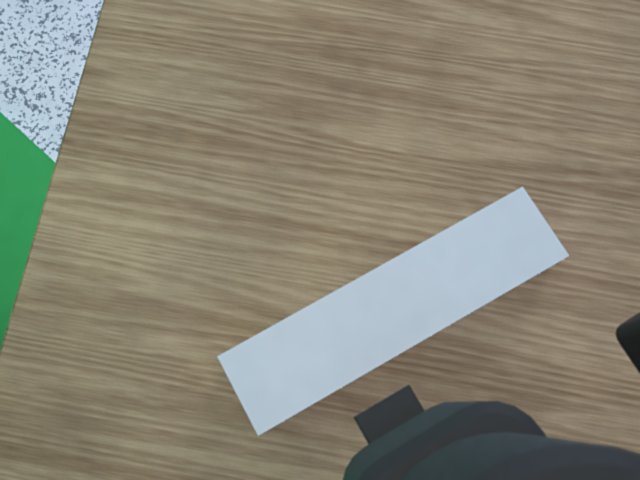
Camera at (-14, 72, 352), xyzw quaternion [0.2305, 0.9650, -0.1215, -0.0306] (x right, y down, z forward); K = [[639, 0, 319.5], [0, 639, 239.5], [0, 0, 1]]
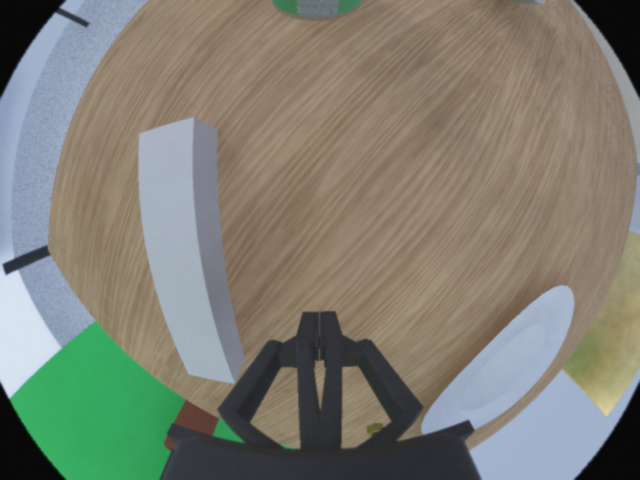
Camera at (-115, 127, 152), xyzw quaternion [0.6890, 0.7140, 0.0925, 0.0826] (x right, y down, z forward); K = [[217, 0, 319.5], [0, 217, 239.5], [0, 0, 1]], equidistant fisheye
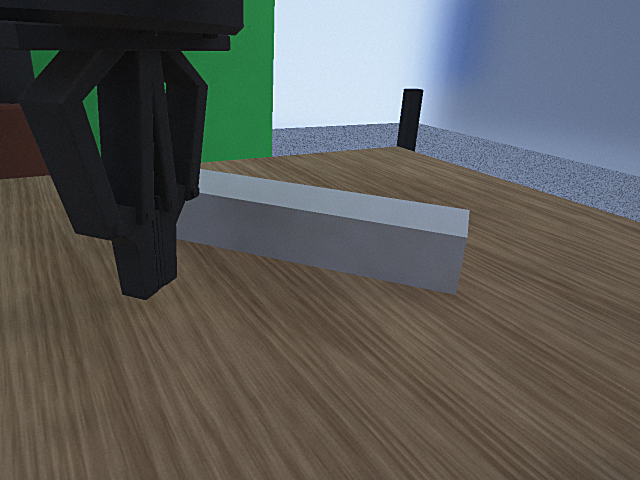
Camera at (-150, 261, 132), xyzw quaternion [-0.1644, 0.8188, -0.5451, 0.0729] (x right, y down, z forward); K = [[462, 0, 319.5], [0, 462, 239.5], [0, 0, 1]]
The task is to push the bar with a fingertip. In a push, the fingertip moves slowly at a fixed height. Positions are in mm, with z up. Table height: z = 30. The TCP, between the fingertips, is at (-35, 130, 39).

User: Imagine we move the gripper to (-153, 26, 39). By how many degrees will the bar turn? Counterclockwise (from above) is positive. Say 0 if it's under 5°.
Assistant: 25

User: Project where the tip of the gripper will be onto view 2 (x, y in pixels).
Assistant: (160, 132)
